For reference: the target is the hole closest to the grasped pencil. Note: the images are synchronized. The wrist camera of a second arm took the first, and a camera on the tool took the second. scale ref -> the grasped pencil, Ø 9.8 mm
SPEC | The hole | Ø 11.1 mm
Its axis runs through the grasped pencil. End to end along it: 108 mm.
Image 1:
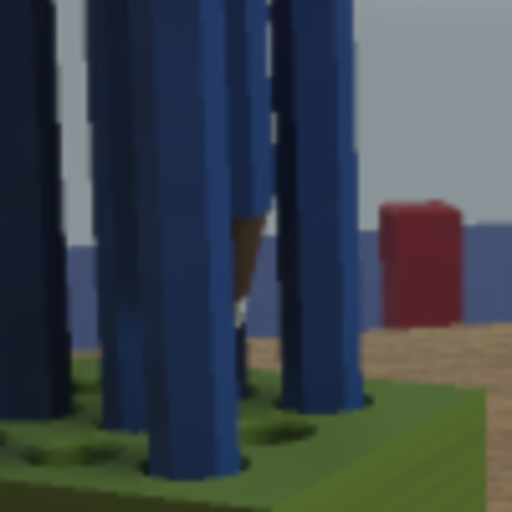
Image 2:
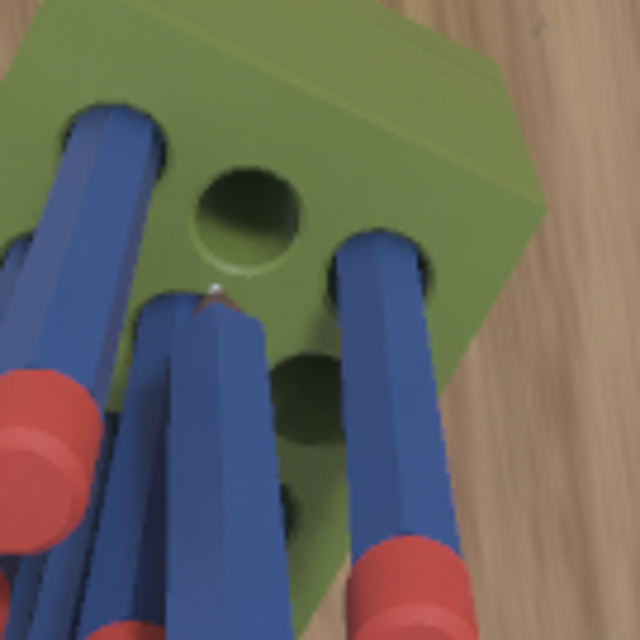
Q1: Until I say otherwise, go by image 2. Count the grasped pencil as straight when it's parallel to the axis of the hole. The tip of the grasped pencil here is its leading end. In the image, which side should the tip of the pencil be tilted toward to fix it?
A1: Right
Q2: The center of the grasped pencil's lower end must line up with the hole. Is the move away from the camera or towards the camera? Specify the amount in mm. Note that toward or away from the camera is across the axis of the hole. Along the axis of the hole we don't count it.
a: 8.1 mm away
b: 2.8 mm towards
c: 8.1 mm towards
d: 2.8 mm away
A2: b
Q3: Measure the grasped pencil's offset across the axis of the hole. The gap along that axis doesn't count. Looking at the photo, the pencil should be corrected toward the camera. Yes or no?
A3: Yes
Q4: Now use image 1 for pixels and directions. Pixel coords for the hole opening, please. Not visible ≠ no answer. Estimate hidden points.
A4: x=261, y=431
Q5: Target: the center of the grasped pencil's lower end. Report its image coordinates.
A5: x=236, y=326
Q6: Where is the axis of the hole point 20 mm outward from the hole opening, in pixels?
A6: x=256, y=259
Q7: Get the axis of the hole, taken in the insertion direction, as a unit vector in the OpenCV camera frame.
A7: [0.02, 0.97, 0.26]
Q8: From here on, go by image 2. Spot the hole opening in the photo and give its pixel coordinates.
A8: x=247, y=221
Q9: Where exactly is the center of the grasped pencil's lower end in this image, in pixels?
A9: x=216, y=289
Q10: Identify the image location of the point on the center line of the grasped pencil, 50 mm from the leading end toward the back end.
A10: x=227, y=573
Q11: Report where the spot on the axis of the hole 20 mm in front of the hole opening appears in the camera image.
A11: x=241, y=300
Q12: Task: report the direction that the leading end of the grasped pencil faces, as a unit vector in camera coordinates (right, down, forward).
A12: [-0.13, -0.25, 0.96]
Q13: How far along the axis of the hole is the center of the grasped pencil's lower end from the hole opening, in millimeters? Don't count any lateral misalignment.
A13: 11.8 mm
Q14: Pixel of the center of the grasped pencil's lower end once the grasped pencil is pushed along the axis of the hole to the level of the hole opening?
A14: x=221, y=243
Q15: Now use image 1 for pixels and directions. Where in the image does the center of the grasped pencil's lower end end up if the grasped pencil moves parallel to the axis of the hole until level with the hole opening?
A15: x=240, y=426
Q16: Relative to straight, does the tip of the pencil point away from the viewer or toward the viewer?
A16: away
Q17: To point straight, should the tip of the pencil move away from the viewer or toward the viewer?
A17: toward
